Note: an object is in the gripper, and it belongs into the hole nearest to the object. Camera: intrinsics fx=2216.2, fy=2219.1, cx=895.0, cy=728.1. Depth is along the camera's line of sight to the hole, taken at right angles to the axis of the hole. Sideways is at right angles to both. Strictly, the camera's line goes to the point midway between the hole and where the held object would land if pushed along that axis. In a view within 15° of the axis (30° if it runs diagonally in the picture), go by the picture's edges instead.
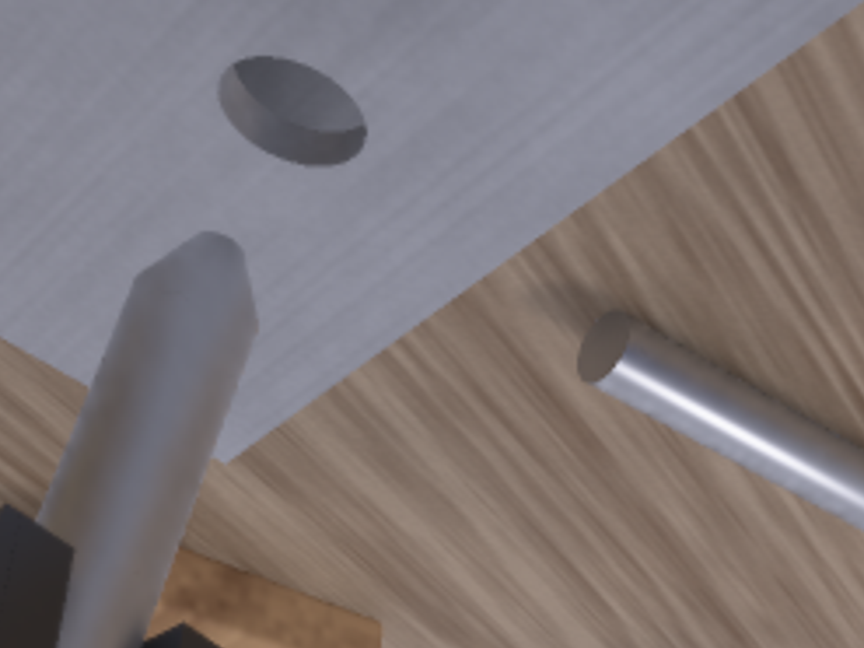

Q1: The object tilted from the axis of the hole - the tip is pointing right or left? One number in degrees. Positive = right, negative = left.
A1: 0
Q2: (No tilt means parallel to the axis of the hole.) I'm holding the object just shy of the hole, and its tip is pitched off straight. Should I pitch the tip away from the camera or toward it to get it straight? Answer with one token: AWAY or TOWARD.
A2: AWAY
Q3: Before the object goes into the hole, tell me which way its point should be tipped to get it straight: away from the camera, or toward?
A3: Away
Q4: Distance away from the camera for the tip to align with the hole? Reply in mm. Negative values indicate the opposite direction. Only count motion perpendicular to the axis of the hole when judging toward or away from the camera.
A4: -1
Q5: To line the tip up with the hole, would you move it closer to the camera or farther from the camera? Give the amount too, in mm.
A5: 1 mm closer
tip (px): (218, 248)
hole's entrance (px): (292, 113)
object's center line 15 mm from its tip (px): (136, 459)
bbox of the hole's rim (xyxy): [218, 56, 366, 166]
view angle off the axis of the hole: 51°
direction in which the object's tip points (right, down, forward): [0.16, -0.87, 0.46]
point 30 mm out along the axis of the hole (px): (136, 519)
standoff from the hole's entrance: 11 mm
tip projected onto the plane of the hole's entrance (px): (270, 116)
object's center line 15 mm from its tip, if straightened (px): (138, 455)
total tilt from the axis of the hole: 2°
